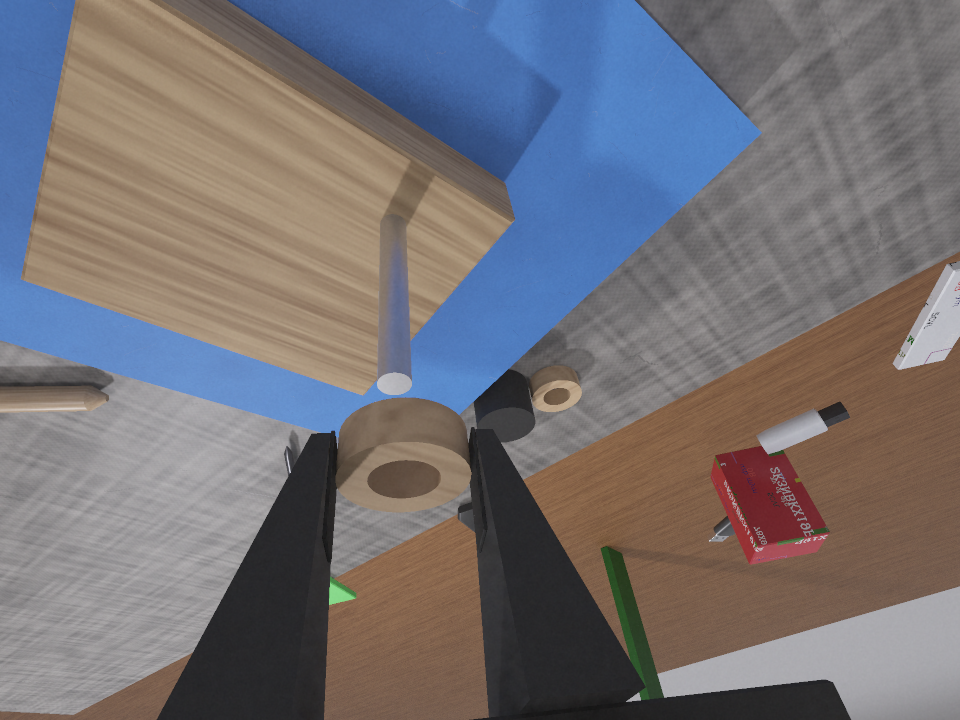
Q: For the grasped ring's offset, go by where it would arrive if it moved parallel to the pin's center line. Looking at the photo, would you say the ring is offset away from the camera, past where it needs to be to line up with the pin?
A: Yes
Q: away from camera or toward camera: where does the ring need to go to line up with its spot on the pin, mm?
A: toward camera, 1.3 mm
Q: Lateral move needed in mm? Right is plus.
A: -1.6 mm
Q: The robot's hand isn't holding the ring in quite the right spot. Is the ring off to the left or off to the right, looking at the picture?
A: It's off to the right.
